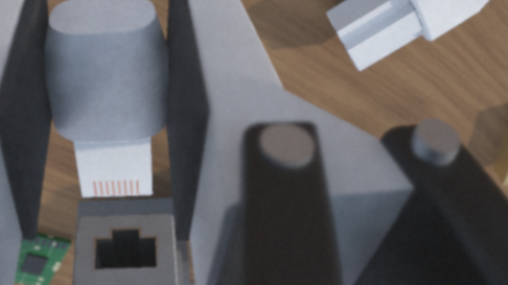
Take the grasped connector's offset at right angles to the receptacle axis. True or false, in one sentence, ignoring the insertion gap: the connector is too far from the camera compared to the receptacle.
True, it is too far from the camera.

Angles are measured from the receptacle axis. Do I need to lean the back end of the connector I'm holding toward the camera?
Yes.
